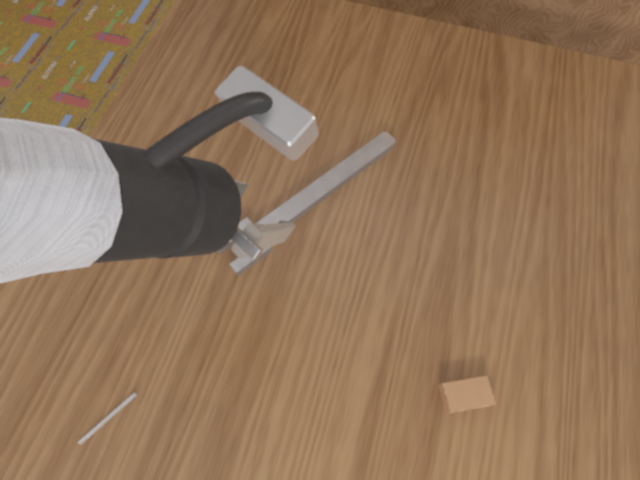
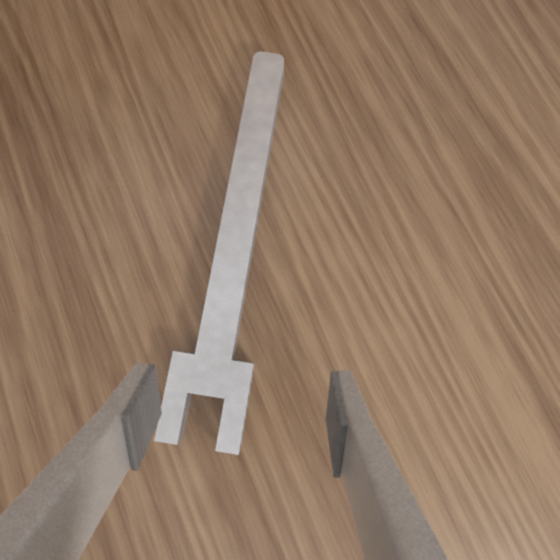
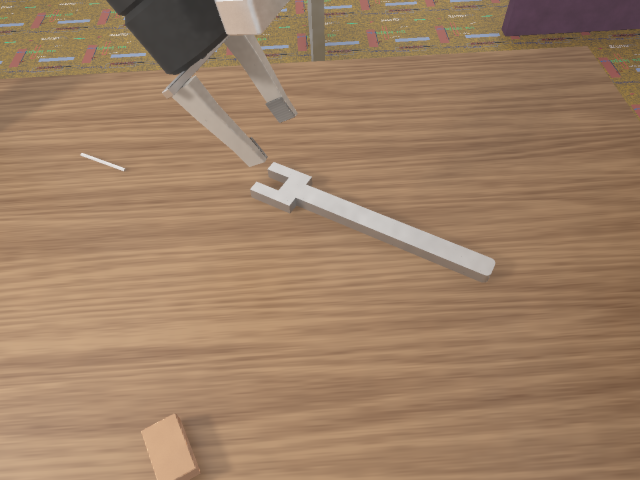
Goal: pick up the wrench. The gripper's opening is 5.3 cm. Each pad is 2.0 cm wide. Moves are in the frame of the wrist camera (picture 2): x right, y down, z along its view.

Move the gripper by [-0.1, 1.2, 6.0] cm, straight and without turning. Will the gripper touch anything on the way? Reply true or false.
false
